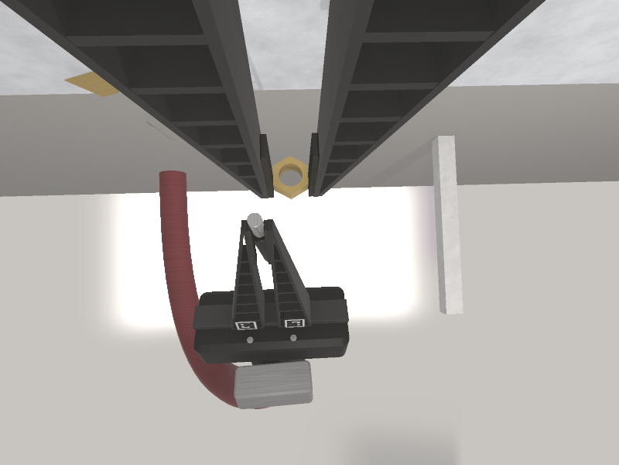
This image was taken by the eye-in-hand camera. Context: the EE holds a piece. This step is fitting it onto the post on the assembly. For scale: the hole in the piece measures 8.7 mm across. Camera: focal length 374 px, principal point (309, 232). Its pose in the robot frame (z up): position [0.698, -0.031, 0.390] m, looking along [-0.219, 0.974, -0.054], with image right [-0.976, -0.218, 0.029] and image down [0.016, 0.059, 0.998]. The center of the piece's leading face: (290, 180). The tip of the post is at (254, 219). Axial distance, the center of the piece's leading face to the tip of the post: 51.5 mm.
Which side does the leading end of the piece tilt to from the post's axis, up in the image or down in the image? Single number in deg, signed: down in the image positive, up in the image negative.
0
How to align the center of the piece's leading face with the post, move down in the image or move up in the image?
Down
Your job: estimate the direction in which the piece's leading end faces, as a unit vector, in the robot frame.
[-0.18, 0.97, 0.14]
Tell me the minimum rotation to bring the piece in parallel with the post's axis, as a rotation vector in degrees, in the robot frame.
[0, 0, 0]
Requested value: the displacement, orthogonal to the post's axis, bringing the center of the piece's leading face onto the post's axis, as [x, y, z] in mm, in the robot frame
[19.1, 3.1, 2.5]
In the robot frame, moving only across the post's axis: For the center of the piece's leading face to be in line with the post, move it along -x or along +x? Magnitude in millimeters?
19.1 mm +x
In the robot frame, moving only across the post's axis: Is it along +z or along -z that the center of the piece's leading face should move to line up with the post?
+z
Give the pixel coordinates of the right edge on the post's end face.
(261, 219)
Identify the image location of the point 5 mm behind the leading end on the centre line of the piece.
(290, 176)
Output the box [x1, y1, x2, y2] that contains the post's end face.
[247, 212, 261, 227]
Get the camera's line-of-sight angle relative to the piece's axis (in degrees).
19
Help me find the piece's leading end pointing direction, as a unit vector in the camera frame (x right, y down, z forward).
[-0.04, 0.19, 0.98]
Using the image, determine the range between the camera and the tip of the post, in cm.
19.5 cm
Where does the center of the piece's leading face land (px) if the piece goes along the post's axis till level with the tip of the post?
(291, 214)
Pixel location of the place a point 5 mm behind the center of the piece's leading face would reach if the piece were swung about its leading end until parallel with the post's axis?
(290, 176)
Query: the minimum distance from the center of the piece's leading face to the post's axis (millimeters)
19.5
